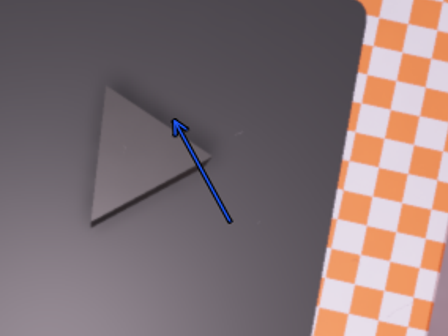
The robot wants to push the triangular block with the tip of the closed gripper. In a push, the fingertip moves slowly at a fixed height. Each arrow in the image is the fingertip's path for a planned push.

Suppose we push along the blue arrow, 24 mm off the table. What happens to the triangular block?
It slides, and turns counterclockwise by about 60° (seen from above).
